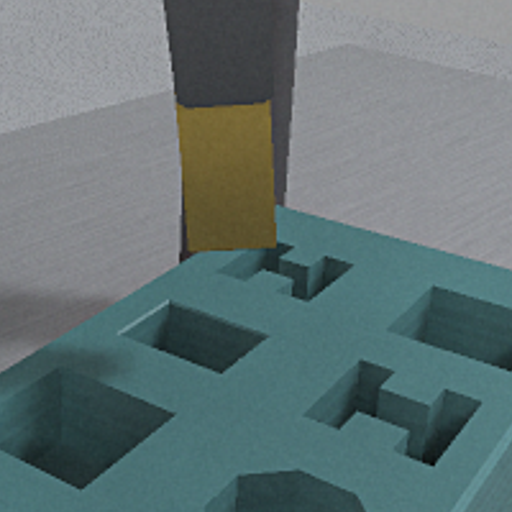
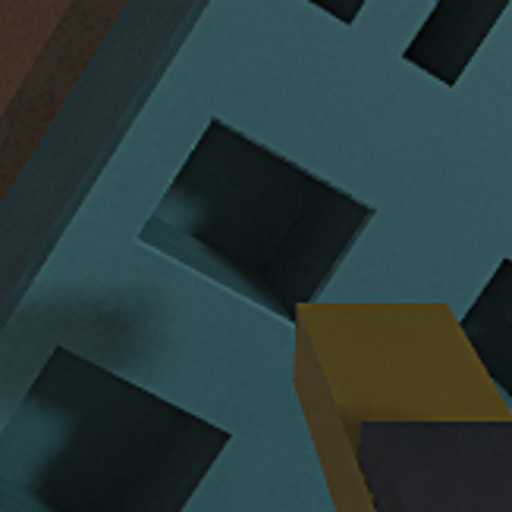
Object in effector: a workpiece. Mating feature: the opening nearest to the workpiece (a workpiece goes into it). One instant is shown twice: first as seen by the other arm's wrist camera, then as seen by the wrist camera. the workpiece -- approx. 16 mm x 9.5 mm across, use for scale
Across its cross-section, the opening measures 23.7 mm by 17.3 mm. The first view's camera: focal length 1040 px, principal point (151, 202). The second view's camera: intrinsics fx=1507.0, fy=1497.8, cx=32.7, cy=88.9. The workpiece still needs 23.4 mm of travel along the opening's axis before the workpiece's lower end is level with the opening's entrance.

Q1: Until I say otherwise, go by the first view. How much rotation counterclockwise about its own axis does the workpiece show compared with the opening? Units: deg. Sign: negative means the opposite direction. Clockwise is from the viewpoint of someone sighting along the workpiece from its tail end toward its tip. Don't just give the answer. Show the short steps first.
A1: Across its tip, its midline runs from (192, 241) to (273, 237)
Matched to the opening, that would run from (199, 231) to (267, 247)
So it's rolled about 31° counterclockwise
Answer: 31
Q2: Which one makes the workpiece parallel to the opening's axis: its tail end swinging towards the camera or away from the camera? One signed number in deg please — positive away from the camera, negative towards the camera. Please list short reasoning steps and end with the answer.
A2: Tip at (232, 239)
20 mm back along its center line: (225, 139)
If it were straight, that would be at (239, 137)
The difference has a component of 2.1 px towards the camera
At about 1.81 px/mm, that's 2.1 / 1.81 = 1.2 mm
Its tail end leans asin(1.2 / 20) = 3° that way, so its tip points away from the camera
Answer: 3
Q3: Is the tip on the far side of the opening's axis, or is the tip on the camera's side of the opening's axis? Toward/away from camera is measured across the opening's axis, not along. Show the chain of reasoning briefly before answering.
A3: The first view: tip at (232, 239), opening at (193, 334)
The second view: tip at (367, 339), opening at (255, 225)
Let g be the gap along the axis, d the offset away from the first view's camera, and s the offset to the right in the first view
s ≈ 6.6 mm
In the first view it looks 17.8 mm out along the axis: 0.87 g + 0.49 d - 0.01 s = 17.8
In the second view it looks 17.1 mm out along the axis: 0.42 g - 0.72 d + 0.54 s = 17.1
Solving: g = 23.4 mm, d = -5.1 mm
Answer: Camera's side
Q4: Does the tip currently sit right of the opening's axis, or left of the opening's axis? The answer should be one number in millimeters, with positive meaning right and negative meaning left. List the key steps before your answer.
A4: Tip at (232, 239), opening at (193, 334)
Gap along the axis ≈ 23.4 mm
Pushed straight in, it lands at (225, 349)
Its miss has a component of 33.6 px right
Scale that way ≈ 5.1 px/mm
Offset = 33.6 / 5.1 = 6.6 mm
Answer: 6.6
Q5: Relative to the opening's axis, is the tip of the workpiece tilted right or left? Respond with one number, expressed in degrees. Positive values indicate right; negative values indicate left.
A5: 7
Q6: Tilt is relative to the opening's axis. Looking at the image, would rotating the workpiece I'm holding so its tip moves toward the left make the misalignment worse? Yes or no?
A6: No
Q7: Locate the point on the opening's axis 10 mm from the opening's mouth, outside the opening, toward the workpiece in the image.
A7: (195, 289)
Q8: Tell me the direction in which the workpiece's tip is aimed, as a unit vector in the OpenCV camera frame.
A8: [0.09, 0.90, 0.42]
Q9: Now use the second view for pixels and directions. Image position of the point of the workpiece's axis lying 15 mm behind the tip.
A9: (399, 410)
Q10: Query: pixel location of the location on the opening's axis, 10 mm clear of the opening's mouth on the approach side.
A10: (277, 254)
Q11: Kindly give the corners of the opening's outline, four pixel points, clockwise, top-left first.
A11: (213, 120), (371, 210), (295, 324), (136, 239)
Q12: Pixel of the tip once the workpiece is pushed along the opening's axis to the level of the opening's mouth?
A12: (305, 261)
